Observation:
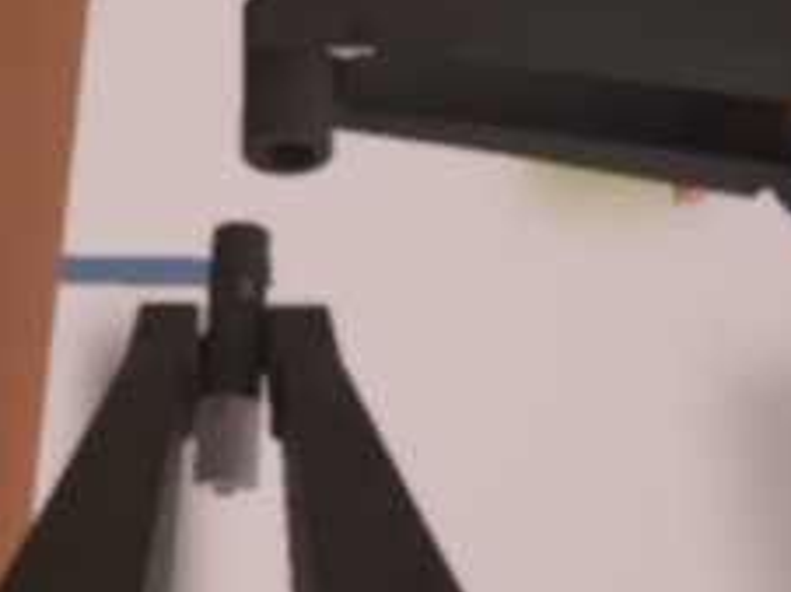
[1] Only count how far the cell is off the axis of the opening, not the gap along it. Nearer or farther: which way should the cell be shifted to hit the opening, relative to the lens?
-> Farther
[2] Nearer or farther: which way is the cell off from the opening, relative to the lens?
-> Nearer
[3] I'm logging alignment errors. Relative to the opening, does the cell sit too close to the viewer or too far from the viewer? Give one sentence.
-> It sits too close to the viewer.
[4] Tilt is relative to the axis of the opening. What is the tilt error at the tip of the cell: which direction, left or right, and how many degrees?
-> Right, 3.1°
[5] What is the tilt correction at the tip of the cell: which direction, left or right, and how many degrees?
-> Left, 3.1°
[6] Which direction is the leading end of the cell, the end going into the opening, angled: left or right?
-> right
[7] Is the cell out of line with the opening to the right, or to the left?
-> left
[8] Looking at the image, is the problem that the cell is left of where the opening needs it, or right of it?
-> It's left of it.
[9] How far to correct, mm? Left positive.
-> -8.6 mm
